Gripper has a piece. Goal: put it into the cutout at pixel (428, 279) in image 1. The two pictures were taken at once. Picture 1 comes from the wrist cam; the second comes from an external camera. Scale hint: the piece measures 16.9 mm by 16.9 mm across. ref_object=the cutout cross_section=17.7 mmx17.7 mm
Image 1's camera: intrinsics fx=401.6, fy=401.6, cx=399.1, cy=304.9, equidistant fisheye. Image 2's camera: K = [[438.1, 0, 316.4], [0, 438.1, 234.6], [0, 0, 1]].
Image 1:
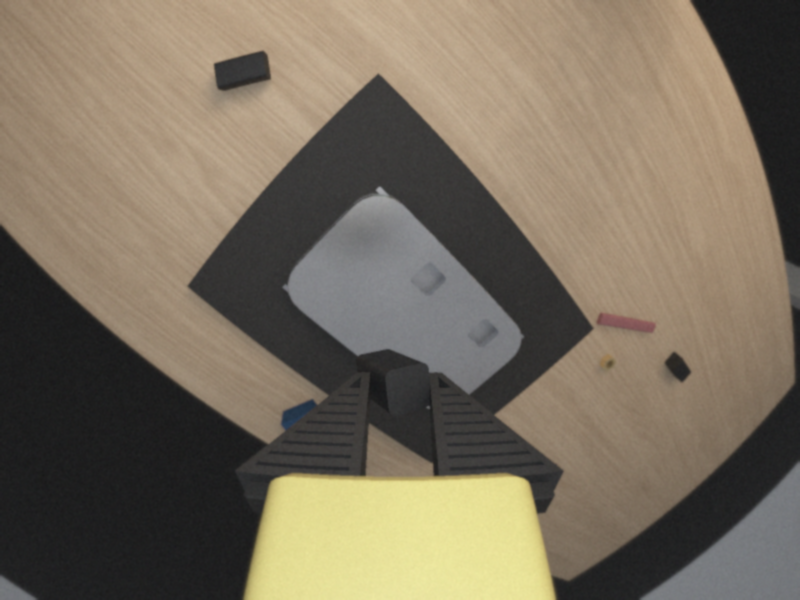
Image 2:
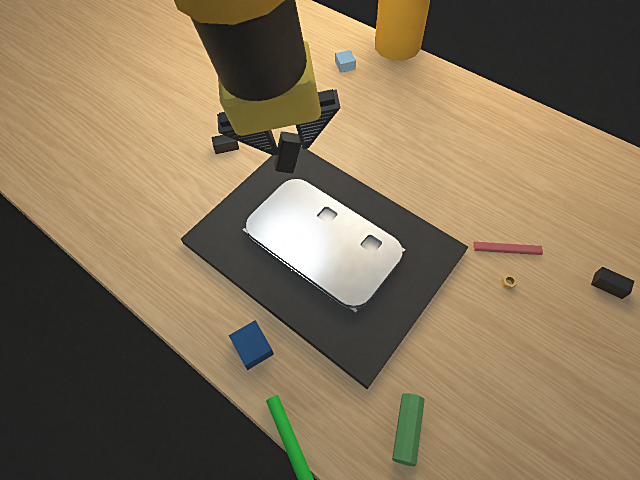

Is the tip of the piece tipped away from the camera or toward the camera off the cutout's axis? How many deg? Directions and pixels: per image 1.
13° away
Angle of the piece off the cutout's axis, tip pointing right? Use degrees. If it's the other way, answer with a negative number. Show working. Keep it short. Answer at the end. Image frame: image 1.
Tip at [376, 371]
20 mm back along its center line: [397, 382]
If it were straight, that would be at [380, 400]
The difference has a component of 21.2 px right
At about 2.68 px/mm, that's 21.2 / 2.68 = 7.9 mm
Its rear end leans asin(7.9 / 20) = 23° that way, so its tip points left
=> -23
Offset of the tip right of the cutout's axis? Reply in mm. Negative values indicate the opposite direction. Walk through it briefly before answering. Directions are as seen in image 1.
Tip at [376, 371], cutout at [428, 279]
Gap along the axis ≈ 90.9 mm
Pushed straight in, it lands at [365, 288]
Its miss has a component of 62.8 px left
Scale that way ≈ 1.62 px/mm
Offset = 62.8 / 1.62 = 38.8 mm
=> -38.8
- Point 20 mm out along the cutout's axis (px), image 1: [435, 292]
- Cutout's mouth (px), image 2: [327, 214]
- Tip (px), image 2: [283, 167]
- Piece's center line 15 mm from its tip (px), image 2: [287, 152]
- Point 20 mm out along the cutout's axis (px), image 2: [327, 204]
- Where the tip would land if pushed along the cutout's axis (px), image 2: [291, 222]
